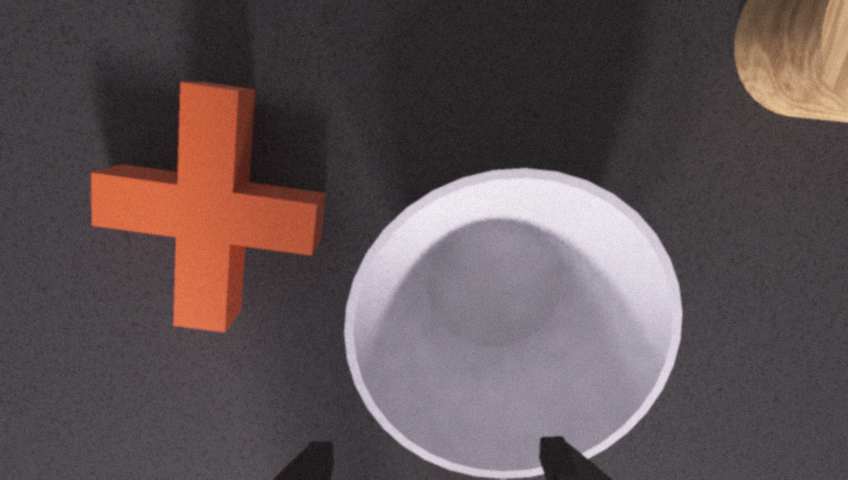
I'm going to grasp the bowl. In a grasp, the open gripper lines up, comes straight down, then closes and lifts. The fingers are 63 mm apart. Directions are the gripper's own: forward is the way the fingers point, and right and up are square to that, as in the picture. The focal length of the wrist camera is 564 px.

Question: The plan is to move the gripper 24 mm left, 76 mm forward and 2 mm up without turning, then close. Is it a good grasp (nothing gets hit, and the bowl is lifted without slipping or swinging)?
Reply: No

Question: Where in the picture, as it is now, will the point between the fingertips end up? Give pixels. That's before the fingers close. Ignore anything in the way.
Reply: (374, 337)

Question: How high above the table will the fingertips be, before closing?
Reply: 34 mm

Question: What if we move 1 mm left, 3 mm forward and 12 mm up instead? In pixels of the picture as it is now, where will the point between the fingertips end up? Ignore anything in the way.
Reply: (432, 411)

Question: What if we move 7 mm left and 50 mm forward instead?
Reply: (414, 370)

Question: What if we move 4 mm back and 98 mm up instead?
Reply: (432, 125)
